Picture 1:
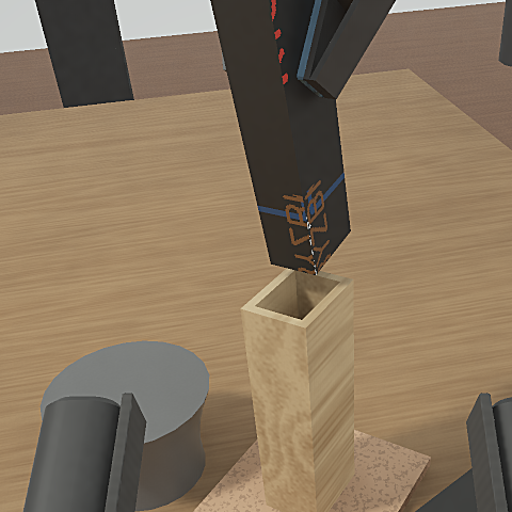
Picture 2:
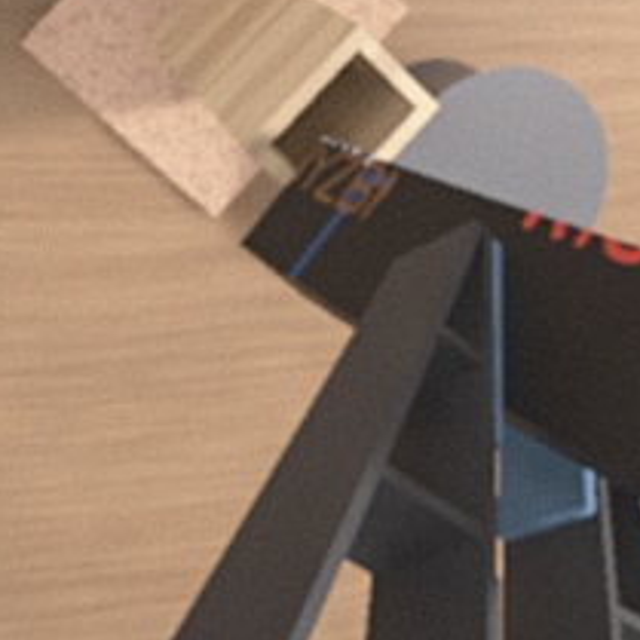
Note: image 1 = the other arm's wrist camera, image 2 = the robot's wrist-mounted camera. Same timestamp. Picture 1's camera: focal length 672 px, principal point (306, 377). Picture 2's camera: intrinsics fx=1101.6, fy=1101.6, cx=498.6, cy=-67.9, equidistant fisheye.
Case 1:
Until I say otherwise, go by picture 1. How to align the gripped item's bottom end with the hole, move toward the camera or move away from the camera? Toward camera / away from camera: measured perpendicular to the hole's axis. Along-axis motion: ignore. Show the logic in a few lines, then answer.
Picture 1: tip at (311, 247), hole at (298, 293)
Picture 2: tip at (313, 218), hole at (343, 127)
Let g be the gap along the axis, d the offset away from picture 1's camera, and s the offset to the right in picture 1
s ≈ 4.2 mm
In picture 1 it looks 12.4 mm out along the axis: 0.85 g + 0.53 d - 0.01 s = 12.4
In picture 2 it looks 13.6 mm across the axis (down is positive): 0.88 d + 0.48 s = 13.6
Solving: g = 6.4 mm, d = 13.2 mm
=> Toward
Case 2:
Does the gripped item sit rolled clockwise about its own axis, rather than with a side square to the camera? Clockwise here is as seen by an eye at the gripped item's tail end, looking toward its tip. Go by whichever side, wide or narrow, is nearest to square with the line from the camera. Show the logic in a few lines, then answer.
Across its tip, its midline runs from (289, 242) to (333, 252)
Square to the camera, that would run from (286, 252) to (336, 243)
So it's rolled about 35° clockwise
=> Yes
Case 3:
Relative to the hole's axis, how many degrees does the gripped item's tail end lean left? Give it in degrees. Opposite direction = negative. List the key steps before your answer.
Tip at (311, 247)
50 mm back along its center line: (280, 65)
If it were straight, that would be at (301, 52)
The difference has a component of 22.1 px left
At about 4.43 px/mm, that's 22.1 / 4.43 = 5.0 mm
Its tail end leans asin(5.0 / 50) = 6° that way, so its tip points right
=> +6
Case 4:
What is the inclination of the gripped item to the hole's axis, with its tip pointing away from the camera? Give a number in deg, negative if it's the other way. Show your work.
If it were straight, the gripped item would be seen about 62° from end-on
It's seen about 54° from end-on
Its tail end leans 62 - 54 = 8° toward the camera, so its tip points away from the camera
=> +8
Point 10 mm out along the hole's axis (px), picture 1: (296, 260)
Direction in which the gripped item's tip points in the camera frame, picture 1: [0.14, 0.67, 0.73]
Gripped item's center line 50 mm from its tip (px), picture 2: (510, 315)
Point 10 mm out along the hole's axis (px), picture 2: (367, 146)
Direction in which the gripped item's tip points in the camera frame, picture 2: [-0.58, 0.00, 0.82]
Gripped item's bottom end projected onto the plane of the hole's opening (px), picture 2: (300, 203)
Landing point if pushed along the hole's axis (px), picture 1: (312, 267)
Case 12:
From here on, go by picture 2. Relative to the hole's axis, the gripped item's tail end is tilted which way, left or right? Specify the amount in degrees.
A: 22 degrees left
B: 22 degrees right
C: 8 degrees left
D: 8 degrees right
D
